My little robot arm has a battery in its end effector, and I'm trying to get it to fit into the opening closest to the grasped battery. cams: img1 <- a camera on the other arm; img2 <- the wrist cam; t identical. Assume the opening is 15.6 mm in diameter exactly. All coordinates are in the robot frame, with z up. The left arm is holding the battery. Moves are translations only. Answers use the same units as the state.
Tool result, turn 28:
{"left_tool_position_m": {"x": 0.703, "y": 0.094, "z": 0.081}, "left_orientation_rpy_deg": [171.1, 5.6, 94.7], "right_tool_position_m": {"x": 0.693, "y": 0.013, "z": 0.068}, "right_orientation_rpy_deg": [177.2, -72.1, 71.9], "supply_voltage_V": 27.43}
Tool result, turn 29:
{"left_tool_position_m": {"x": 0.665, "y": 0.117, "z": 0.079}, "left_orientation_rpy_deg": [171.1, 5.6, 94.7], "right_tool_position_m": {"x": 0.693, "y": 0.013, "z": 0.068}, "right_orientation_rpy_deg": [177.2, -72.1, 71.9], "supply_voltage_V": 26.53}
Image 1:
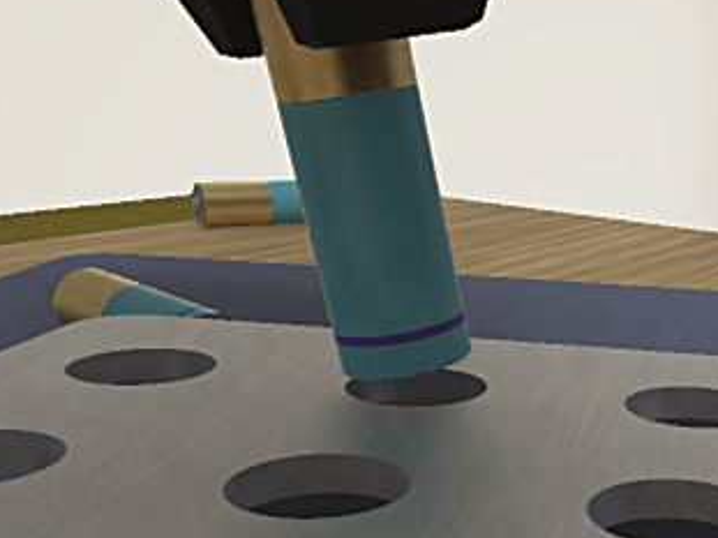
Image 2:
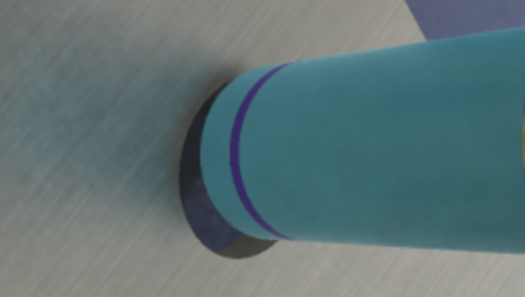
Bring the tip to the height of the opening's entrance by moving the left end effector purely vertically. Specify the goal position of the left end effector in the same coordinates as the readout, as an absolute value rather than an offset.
{"x": 0.665, "y": 0.117, "z": 0.077}

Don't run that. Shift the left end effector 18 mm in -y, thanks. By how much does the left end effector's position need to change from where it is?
{"x": 0.000, "y": -0.018, "z": 0.000}
